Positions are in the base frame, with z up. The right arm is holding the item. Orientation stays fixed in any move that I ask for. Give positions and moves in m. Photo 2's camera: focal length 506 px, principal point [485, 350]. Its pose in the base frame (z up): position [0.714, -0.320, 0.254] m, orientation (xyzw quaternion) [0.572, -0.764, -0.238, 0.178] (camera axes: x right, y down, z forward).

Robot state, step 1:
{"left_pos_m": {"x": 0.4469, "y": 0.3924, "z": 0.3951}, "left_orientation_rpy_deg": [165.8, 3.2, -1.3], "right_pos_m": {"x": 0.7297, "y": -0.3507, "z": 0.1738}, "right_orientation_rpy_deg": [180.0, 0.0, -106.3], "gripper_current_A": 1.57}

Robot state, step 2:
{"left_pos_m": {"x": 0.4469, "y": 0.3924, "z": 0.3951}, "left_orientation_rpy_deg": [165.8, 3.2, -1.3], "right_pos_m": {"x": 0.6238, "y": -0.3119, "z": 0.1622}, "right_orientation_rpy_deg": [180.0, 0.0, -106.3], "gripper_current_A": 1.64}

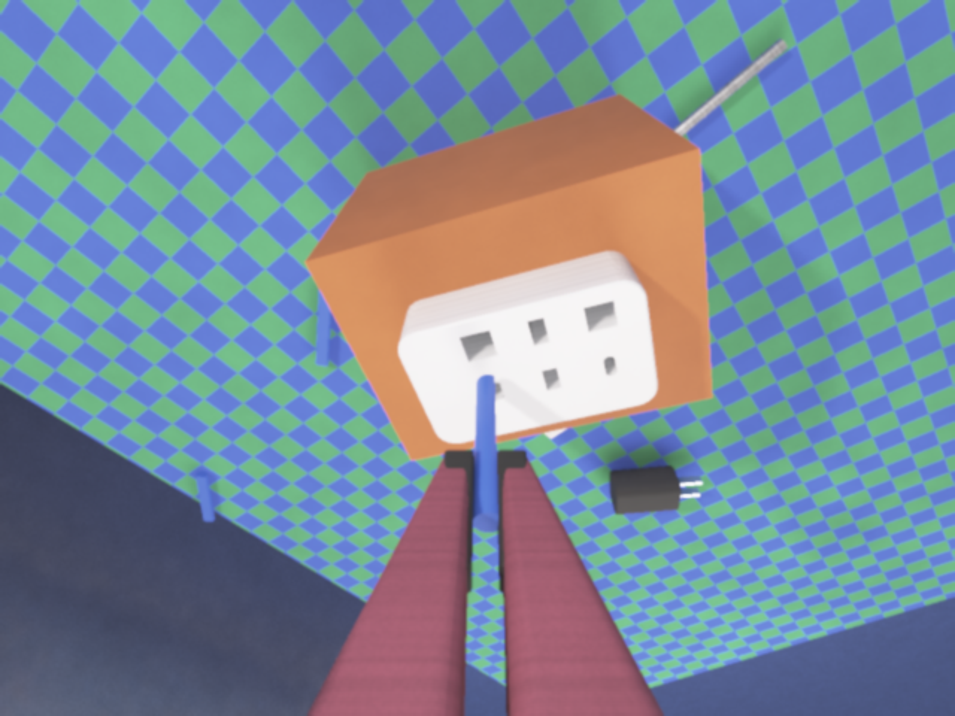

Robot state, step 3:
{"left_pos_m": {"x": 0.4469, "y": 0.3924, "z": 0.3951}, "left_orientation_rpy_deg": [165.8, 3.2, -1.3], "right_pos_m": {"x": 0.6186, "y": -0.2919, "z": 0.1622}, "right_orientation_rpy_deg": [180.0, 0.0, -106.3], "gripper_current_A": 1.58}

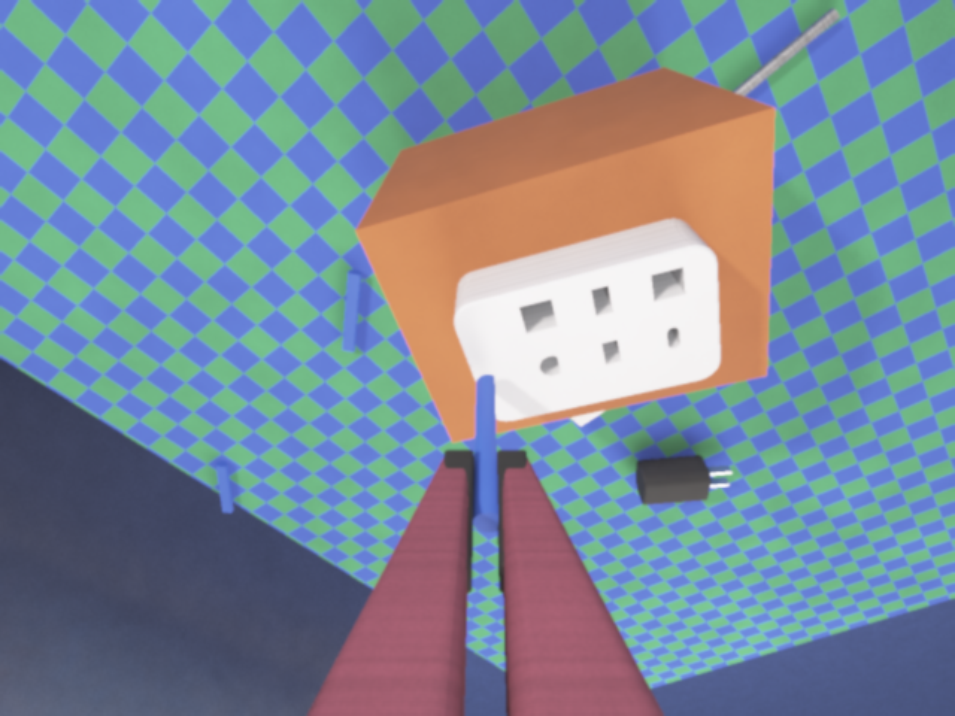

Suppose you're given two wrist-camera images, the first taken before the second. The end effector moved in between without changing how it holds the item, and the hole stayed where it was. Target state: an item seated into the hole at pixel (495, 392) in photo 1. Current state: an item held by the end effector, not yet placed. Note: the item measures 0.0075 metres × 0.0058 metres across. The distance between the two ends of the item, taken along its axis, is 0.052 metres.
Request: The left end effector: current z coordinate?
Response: 0.3951

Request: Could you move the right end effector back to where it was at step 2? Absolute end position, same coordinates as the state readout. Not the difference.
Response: {"x": 0.6238, "y": -0.3119, "z": 0.1622}
